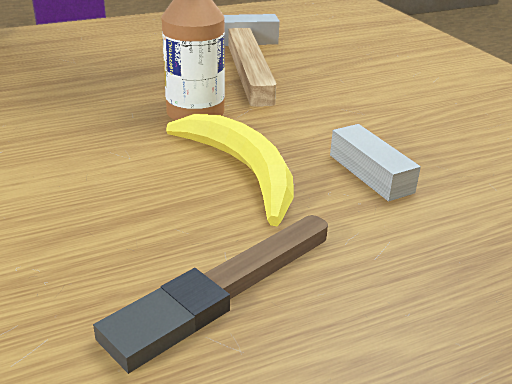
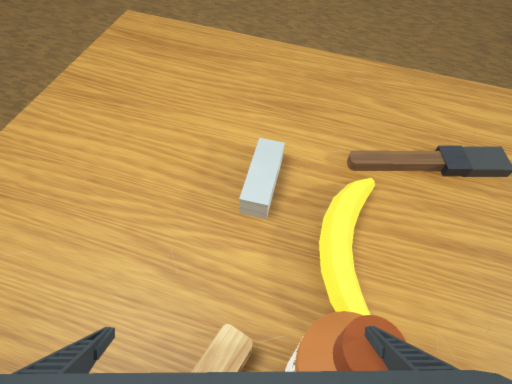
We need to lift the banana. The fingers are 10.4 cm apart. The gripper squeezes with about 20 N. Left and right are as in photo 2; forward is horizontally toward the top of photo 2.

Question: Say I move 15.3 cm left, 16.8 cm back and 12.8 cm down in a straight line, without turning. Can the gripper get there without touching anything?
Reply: No.
